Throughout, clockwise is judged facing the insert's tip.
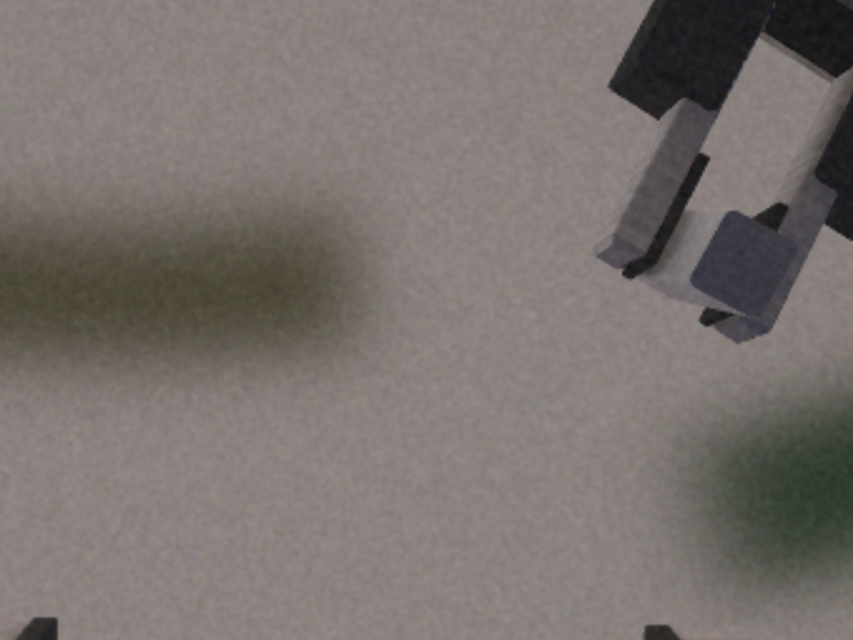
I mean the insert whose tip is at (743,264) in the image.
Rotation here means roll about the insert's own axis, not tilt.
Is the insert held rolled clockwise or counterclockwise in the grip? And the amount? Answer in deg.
Counterclockwise, 4 deg

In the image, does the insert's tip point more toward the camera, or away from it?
Toward
